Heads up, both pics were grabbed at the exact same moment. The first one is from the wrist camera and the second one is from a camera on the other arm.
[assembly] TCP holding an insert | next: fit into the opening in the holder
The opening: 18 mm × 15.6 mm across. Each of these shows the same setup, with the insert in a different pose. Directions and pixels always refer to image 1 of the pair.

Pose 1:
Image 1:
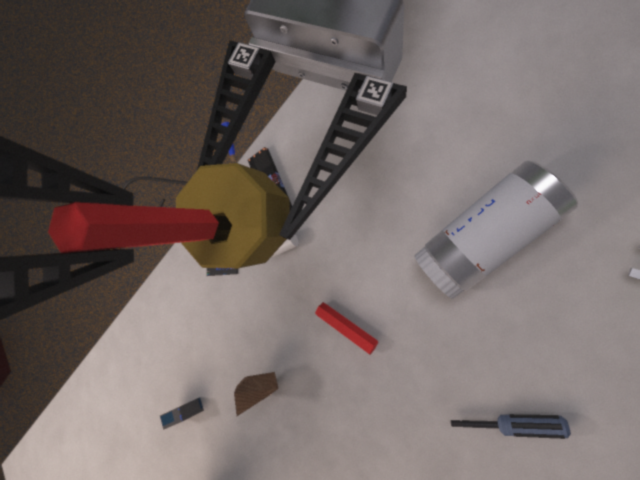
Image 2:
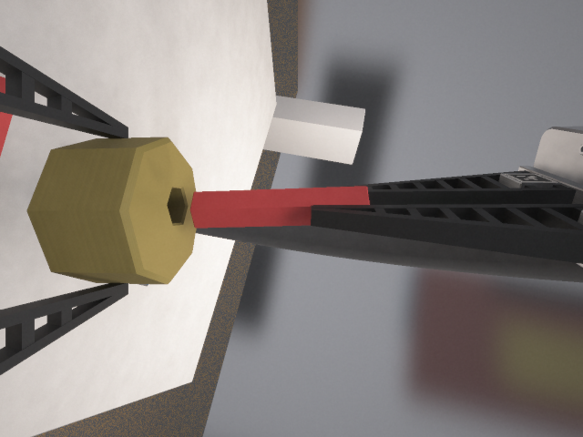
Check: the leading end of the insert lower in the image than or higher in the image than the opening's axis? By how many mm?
0.9 mm higher
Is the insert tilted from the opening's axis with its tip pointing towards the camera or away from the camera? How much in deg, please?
1° away
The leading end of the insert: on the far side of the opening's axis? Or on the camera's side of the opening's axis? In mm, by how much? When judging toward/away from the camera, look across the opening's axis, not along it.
1.8 mm to the far side
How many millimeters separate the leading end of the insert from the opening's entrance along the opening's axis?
8.9 mm

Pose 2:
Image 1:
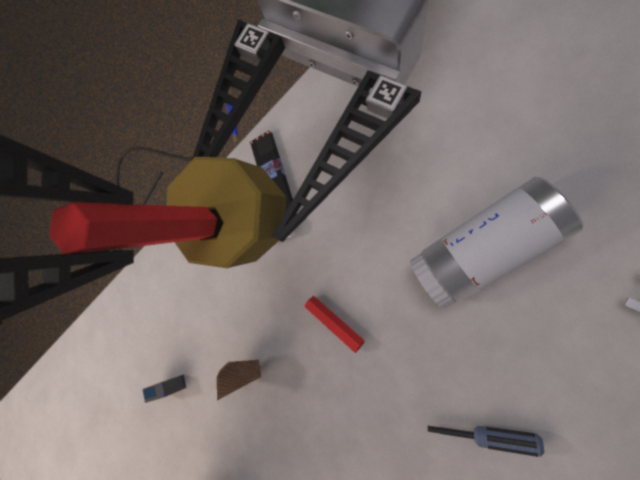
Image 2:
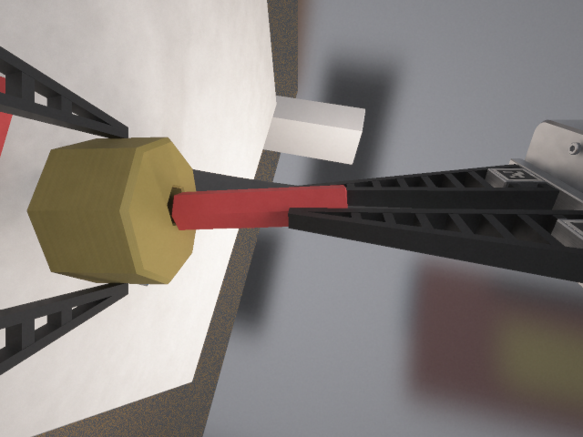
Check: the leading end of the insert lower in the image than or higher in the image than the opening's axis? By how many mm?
0.3 mm higher
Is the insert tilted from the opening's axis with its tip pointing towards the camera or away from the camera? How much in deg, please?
2° away
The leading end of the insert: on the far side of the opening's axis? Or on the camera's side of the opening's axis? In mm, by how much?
2.5 mm to the far side
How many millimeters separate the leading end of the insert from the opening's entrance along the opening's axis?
0.5 mm

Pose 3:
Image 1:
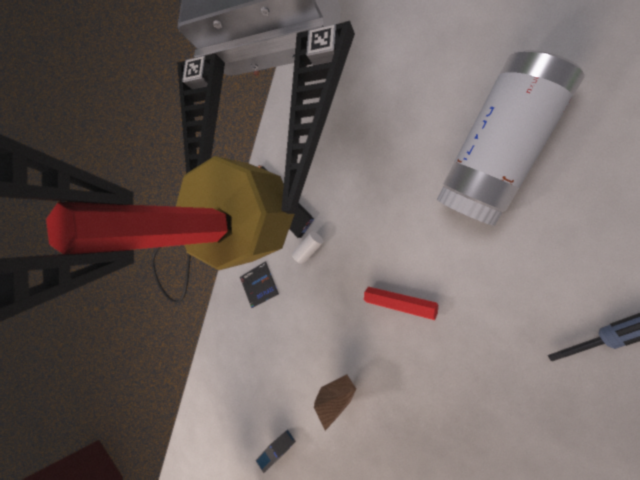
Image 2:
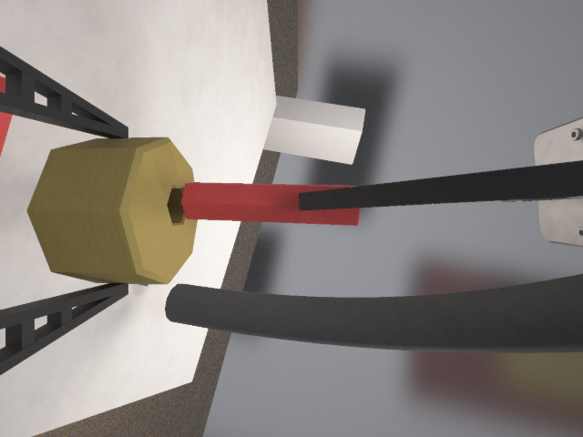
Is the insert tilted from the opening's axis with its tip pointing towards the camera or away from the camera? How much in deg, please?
2° towards
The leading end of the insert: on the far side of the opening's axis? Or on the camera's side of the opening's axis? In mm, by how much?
2.2 mm to the camera's side
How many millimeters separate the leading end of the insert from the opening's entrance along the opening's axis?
5.4 mm

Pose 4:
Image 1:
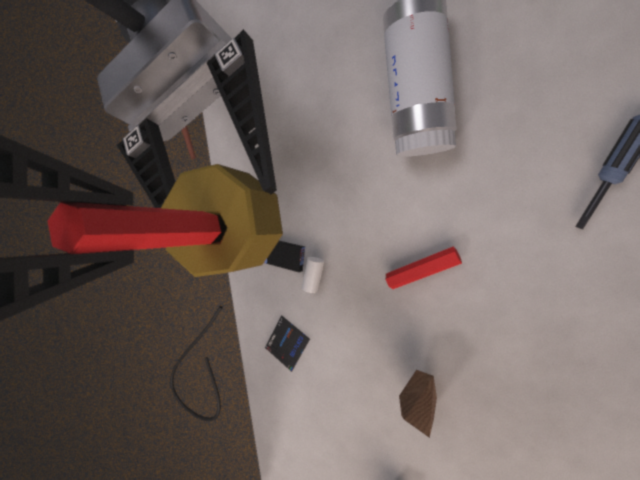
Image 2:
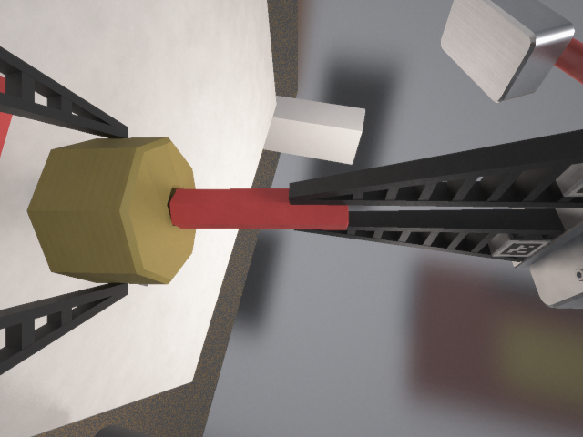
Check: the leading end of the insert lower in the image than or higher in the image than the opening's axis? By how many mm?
0.3 mm higher
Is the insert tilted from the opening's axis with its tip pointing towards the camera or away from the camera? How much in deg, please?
0°
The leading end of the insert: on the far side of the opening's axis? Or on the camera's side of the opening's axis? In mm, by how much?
2.2 mm to the far side
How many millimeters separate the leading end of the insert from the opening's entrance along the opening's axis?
0.7 mm
